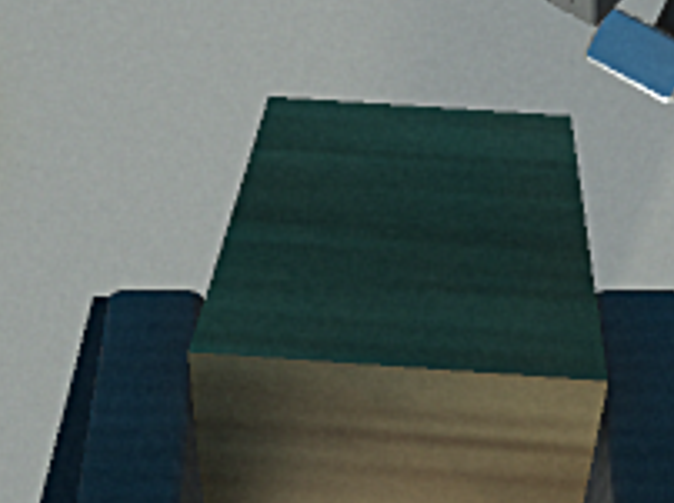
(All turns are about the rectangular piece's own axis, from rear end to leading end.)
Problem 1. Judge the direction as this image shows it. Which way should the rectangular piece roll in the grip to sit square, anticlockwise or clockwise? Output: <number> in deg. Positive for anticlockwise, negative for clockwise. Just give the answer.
2

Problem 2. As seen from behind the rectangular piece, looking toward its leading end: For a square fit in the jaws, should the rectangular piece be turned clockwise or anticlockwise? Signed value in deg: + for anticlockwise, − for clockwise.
2
